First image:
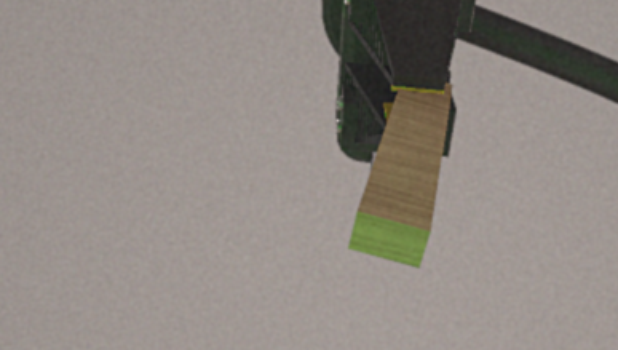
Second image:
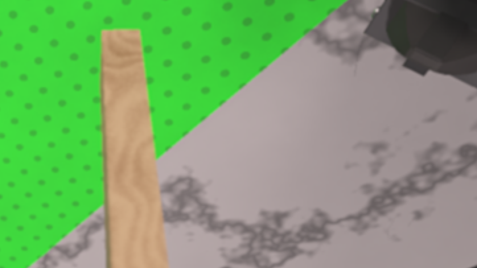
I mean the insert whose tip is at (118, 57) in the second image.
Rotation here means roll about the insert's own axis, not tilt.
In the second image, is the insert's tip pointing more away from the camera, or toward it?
Away
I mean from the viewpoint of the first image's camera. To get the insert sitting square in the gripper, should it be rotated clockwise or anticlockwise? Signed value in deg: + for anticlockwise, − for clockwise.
7
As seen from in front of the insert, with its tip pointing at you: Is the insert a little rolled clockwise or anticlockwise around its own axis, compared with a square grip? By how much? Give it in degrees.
Clockwise, 7°
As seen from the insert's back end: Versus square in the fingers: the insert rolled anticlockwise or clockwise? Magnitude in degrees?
Anticlockwise, 7°
